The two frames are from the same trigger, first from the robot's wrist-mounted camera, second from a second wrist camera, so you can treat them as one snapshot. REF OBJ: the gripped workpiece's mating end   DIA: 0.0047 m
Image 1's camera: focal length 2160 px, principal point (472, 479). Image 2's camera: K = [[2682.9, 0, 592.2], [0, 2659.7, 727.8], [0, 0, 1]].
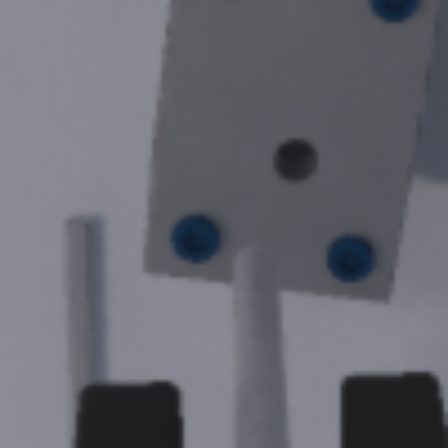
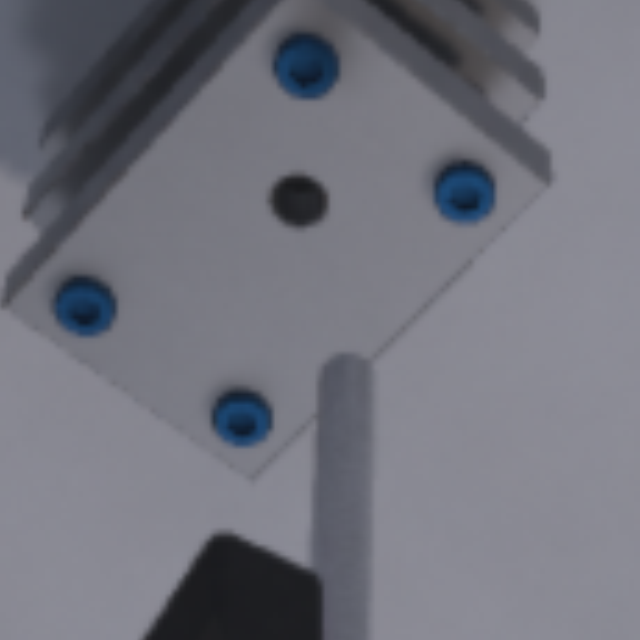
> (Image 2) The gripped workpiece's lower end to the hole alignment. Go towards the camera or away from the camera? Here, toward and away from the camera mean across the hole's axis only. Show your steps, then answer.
Image 2: leading end at (347, 377), hole at (298, 201)
Image 1: leading end at (256, 265), hole at (296, 161)
Let g be the gap along the axis, d the offset away from image 2's camera, and s the offset to the right in image 2
s ≈ 4.9 mm
In image 2 it looks 13.6 mm out along the axis: 0.46 g + 0.89 d - 0.02 s = 13.6
In image 1 it looks 10.1 mm out along the axis: 0.35 g - 0.86 d + 0.38 s = 10.1
Solving: g = 27.0 mm, d = 1.4 mm
=> towards
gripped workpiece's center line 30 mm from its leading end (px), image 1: (261, 396)
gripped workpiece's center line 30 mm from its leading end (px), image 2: (339, 593)
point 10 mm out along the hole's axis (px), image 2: (294, 256)
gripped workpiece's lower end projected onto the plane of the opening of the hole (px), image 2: (353, 219)
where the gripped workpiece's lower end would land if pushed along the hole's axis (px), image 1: (252, 171)
